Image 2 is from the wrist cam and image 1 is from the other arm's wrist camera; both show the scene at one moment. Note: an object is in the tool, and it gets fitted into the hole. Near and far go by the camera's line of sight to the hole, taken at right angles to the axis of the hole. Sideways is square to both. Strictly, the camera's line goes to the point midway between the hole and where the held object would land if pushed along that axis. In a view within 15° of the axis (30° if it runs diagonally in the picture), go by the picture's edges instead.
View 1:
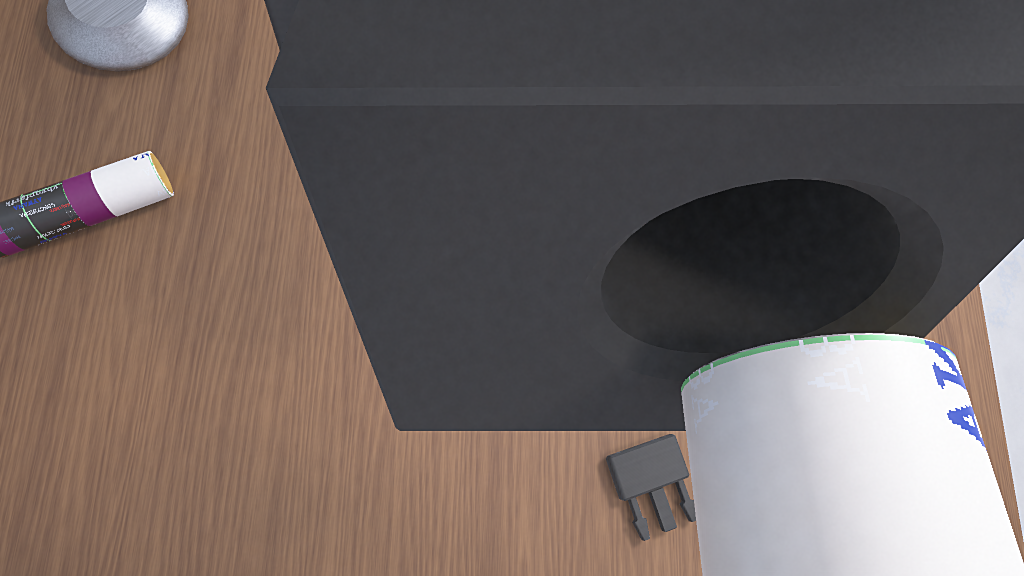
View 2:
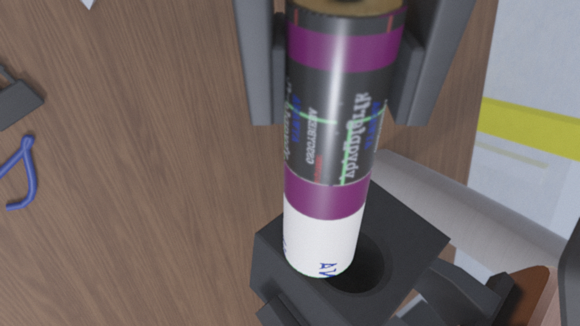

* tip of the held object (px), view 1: [807, 377]
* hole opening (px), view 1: [748, 302]
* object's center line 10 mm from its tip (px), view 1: [834, 501]
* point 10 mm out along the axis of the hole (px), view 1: [780, 424]
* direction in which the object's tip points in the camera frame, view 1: [0.01, -0.89, 0.45]
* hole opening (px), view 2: [350, 255]
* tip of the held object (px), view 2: [318, 247]
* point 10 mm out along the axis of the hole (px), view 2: [359, 237]
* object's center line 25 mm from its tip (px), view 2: [325, 186]
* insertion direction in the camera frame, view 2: [-0.13, 0.68, 0.72]
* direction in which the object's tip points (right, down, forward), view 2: [-0.01, 0.77, 0.64]
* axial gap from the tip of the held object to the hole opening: 2 mm
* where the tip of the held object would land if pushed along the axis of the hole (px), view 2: [317, 250]
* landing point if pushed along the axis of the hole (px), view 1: [800, 354]
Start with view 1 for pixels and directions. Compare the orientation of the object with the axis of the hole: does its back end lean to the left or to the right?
left
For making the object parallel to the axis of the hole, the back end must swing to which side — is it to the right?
yes
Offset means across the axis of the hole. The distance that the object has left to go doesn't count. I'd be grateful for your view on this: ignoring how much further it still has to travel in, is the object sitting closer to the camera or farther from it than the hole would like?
farther
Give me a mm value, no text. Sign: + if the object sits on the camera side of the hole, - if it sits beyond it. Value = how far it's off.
-10
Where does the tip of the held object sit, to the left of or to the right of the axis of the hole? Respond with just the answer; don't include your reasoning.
right
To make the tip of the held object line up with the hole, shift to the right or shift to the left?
left
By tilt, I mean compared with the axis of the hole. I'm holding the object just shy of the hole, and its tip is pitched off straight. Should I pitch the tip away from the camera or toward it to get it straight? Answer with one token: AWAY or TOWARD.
AWAY
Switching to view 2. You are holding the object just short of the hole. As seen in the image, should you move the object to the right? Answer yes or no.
Yes
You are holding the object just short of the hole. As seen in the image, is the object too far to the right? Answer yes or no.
No
